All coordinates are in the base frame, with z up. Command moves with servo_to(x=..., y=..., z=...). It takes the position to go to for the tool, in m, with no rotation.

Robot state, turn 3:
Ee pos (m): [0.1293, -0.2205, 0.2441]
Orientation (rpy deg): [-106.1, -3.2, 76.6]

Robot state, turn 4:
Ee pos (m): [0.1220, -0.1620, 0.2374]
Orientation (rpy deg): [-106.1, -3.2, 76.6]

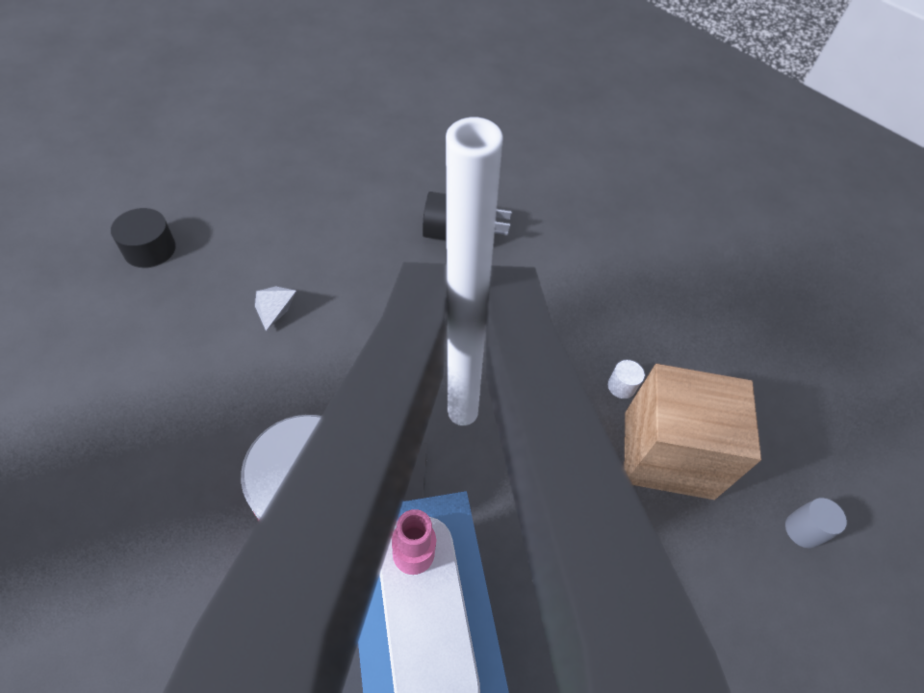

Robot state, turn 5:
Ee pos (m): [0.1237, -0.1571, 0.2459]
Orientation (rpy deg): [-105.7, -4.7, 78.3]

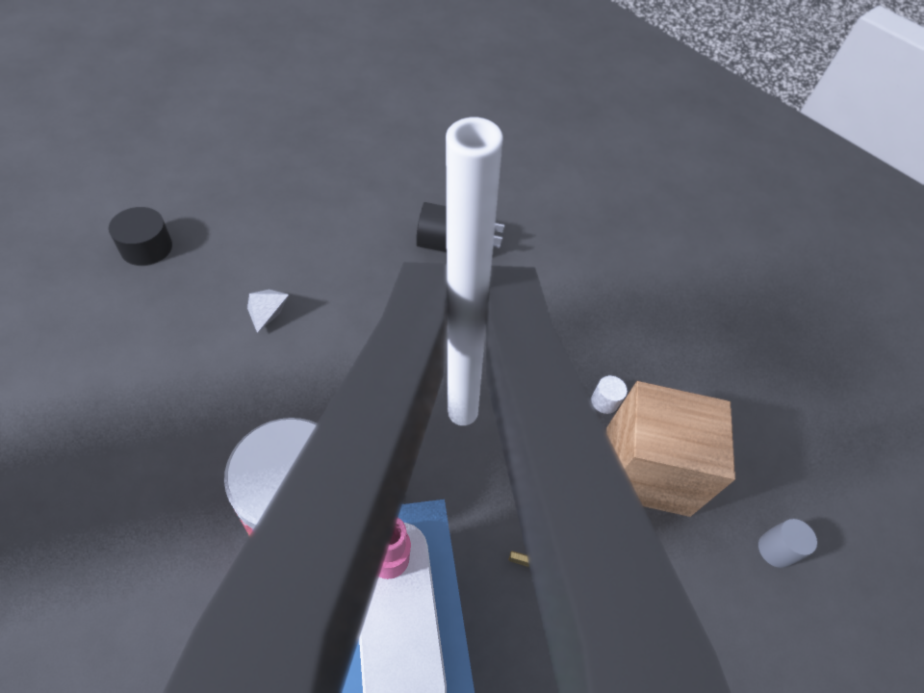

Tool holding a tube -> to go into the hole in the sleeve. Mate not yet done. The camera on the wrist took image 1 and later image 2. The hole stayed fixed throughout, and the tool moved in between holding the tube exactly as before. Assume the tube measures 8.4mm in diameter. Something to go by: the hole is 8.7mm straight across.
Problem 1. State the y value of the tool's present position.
-0.1571 m
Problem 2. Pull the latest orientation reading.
[-105.7, -4.7, 78.3]
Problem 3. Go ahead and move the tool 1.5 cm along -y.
servo_to(x=0.1237, y=-0.1721, z=0.2459)
